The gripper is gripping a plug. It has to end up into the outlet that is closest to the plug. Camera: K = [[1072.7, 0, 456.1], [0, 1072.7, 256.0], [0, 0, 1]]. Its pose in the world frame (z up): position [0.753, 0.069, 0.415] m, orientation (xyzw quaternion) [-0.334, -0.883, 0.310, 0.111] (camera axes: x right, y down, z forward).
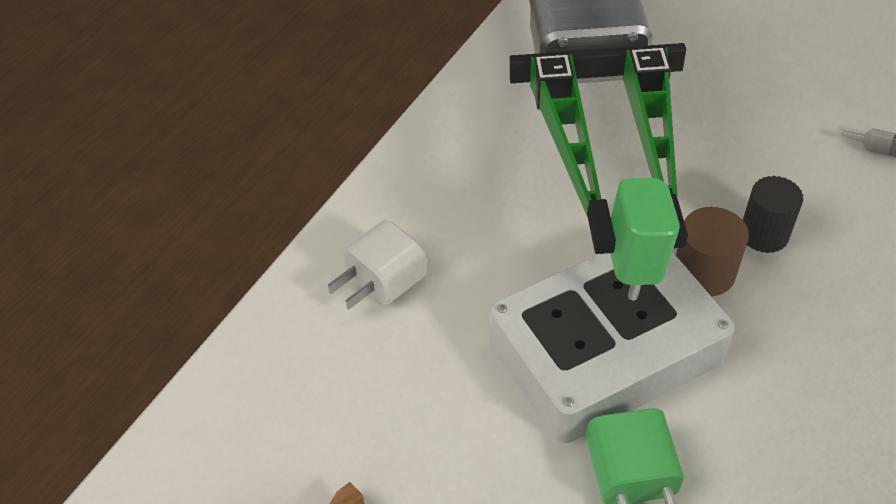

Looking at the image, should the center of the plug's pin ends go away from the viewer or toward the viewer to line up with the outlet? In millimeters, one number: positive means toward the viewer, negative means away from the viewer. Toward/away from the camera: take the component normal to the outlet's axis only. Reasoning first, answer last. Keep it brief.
Tip at [628, 280], outlet at [629, 299]
Gap along the axis ≈ 11.0 mm
Pushed straight in, it lands at [625, 295]
Its miss has a component of 3.3 px away from the viewer
Scale that way ≈ 1.77 px/mm
Offset = 3.3 / 1.77 = 1.9 mm
Final answer: 1.9

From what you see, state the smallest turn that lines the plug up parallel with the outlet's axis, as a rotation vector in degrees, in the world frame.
[0, 6, 0]

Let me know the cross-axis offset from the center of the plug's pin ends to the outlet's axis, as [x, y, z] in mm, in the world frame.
[0.4, 2.7, 0.0]

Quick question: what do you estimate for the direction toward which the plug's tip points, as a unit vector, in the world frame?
[0.10, 0.01, -1.00]

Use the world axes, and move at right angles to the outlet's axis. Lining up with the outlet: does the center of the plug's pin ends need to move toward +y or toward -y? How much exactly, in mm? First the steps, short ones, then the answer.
Move to the right ≈ 2.0 mm, along [-0.57, 0.82, 0.00]
Move away from the viewer ≈ -1.9 mm, along [-0.82, -0.57, 0.00]
y: 2.0 × 0.82 + -1.9 × -0.57 = 2.7 mm
Final answer: +y, 2.7 mm

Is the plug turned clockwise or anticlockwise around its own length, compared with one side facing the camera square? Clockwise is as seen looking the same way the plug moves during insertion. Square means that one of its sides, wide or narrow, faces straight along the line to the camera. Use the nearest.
anticlockwise

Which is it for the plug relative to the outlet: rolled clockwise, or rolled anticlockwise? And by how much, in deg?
clockwise, 25°

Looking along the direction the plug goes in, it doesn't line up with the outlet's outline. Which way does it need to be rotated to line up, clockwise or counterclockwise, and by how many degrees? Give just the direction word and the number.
counterclockwise 25

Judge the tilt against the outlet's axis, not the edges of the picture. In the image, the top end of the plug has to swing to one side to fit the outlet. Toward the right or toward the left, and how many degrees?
Toward the left, 3°

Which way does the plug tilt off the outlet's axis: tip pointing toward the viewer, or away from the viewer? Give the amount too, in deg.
toward, 5°

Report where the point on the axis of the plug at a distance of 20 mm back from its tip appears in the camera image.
[636, 250]

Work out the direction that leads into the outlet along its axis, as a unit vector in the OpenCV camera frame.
[0.01, 0.62, 0.78]

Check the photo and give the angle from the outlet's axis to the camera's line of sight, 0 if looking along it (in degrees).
37°

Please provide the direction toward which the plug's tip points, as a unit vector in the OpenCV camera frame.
[-0.06, 0.67, 0.74]

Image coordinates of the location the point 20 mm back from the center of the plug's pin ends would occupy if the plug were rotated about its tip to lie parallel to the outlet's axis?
[633, 252]
